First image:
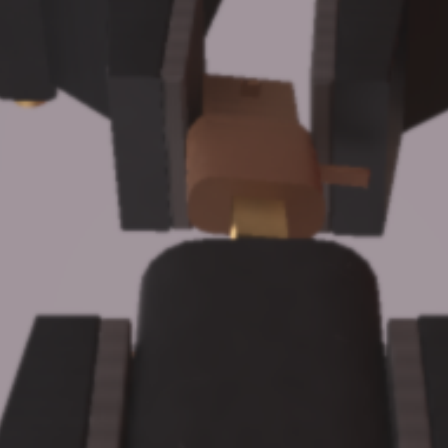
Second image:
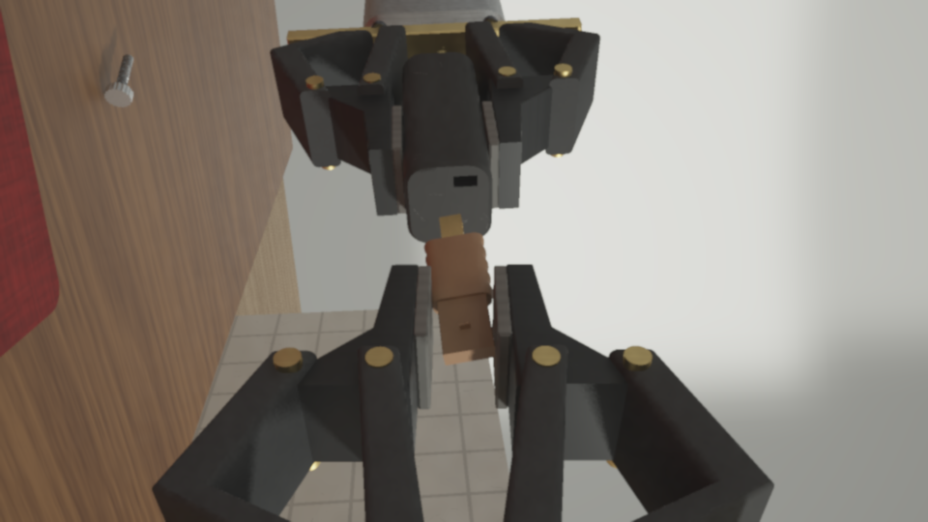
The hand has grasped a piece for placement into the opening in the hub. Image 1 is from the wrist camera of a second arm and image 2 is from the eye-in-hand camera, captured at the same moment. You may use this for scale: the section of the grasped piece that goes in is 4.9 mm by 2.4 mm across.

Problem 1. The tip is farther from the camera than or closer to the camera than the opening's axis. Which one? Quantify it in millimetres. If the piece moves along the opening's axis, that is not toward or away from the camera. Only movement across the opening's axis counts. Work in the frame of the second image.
2.9 mm farther
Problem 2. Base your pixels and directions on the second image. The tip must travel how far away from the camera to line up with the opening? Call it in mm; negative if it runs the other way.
-2.9
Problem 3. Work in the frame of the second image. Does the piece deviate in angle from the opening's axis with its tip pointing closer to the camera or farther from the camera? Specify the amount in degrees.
8° closer
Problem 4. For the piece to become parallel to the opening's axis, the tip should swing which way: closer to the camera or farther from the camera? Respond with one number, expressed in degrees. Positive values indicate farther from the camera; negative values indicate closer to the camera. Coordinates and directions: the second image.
8
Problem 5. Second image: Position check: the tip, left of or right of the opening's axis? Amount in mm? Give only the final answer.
4.3 mm left
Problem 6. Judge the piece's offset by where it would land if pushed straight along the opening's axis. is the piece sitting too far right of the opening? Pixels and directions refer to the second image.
no
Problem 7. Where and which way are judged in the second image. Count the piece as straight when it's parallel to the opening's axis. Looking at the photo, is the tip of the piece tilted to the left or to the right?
To the left.
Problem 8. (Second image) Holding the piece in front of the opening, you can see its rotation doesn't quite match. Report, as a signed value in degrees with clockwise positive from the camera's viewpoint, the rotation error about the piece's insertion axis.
-7 degrees
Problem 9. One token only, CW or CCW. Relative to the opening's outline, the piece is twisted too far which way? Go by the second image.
CCW
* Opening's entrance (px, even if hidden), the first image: [213, 281]
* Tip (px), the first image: [260, 247]
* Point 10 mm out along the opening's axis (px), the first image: [215, 216]
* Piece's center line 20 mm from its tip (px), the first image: [251, 156]
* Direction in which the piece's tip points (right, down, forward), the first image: [0.04, 0.51, -0.86]
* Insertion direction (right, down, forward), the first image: [0.00, 0.63, -0.78]
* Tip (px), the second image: [450, 218]
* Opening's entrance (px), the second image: [465, 181]
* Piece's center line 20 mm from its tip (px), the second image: [460, 289]
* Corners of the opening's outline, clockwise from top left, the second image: [453, 176], [477, 175], [477, 186], [453, 187]
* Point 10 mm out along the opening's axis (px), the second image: [468, 207]
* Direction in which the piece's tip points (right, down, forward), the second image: [-0.11, -0.76, 0.64]
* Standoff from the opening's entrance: 9.6 mm
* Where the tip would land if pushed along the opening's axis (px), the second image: [448, 193]
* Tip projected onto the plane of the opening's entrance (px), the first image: [260, 310]
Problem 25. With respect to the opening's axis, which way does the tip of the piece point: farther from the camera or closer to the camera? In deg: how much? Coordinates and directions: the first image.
8° closer
